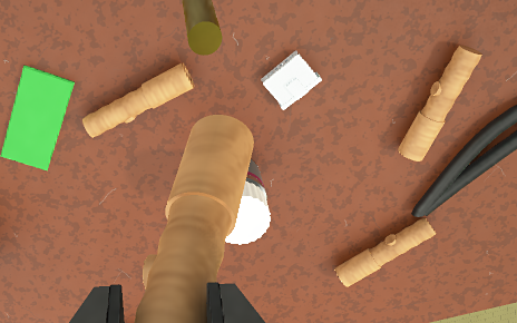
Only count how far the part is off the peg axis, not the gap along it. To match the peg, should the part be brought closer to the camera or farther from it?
Closer
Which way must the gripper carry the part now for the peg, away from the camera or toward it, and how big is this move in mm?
Toward the camera, 15.4 mm.
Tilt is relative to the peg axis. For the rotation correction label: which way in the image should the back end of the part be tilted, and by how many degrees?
Right, 18°
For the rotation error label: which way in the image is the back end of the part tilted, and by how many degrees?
Left, 18°
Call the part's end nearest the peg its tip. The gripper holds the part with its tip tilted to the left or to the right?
The tip is tilted to the right.
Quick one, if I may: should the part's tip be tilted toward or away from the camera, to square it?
Away
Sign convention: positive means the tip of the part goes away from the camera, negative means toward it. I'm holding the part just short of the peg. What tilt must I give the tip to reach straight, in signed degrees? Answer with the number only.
11
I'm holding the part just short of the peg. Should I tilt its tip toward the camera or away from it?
Away from the camera.
